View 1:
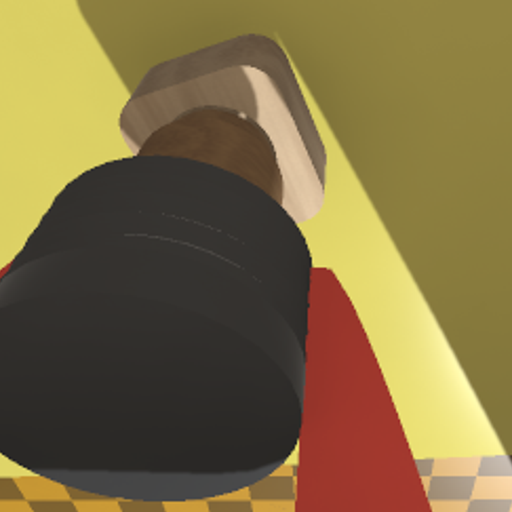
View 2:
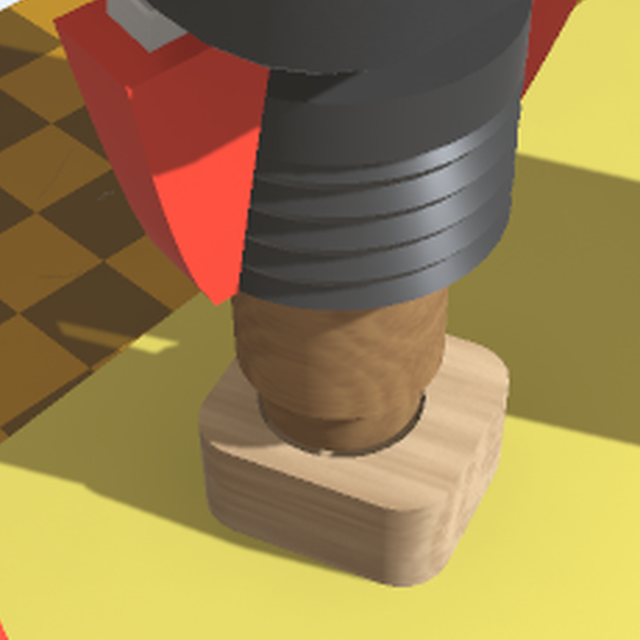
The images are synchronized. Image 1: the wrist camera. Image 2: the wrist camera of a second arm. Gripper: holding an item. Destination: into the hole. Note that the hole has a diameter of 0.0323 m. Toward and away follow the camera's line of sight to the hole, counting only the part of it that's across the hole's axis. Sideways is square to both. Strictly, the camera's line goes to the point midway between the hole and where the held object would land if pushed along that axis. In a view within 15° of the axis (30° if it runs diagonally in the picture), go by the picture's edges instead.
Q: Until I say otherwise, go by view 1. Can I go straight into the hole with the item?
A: Yes. It's lined up and straight, so slide it straight in.
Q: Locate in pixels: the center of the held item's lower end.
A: (219, 157)
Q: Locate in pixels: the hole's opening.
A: (219, 158)
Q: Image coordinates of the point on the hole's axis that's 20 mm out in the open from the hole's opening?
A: (206, 198)
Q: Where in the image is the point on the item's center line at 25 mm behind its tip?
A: (202, 208)
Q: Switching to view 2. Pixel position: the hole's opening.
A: (341, 395)
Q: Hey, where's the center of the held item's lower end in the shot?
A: (340, 394)
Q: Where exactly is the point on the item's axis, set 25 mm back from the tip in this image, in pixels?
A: (339, 296)
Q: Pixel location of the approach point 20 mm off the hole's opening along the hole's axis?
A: (341, 318)
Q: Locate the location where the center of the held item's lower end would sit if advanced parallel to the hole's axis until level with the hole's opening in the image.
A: (340, 395)
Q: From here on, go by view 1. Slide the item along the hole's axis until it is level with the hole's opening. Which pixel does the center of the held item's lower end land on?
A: (219, 157)
